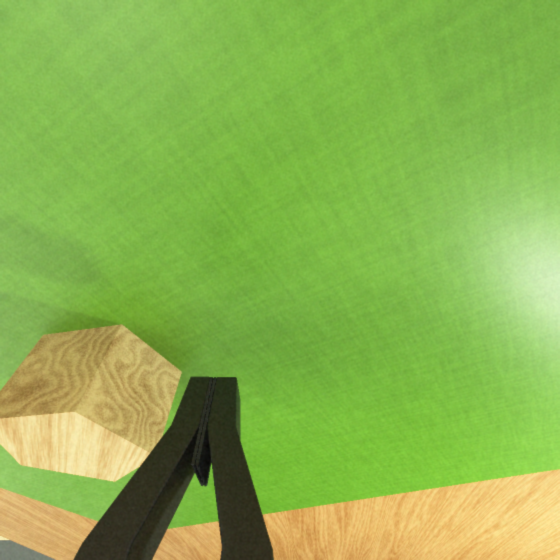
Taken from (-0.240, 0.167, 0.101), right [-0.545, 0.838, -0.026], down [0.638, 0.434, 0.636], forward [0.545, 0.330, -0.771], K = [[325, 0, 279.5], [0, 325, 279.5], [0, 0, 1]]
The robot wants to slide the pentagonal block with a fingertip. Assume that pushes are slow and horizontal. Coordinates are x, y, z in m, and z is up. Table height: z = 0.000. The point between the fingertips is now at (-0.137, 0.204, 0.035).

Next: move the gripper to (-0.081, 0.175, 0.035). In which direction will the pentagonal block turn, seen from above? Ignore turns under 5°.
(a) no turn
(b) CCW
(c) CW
a

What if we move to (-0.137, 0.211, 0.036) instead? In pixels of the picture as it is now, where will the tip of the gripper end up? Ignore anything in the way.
(233, 397)

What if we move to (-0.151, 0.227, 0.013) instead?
(290, 343)

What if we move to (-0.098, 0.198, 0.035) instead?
(164, 426)

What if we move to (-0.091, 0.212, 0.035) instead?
(188, 441)

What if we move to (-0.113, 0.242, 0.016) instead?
(270, 400)

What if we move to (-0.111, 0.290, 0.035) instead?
(349, 469)
